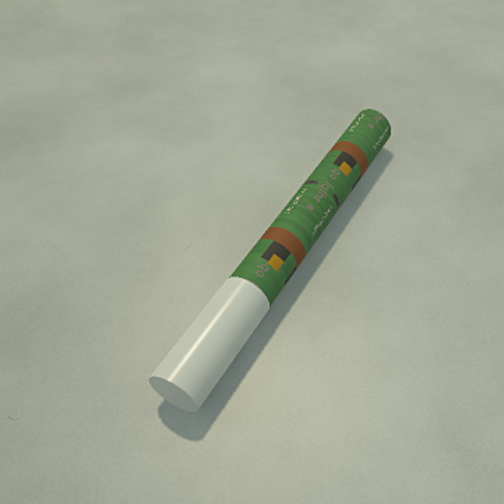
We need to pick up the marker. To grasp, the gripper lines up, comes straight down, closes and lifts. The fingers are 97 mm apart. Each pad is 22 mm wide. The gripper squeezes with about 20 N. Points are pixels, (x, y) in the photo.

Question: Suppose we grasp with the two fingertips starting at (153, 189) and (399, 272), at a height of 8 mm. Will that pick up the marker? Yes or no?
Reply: Yes
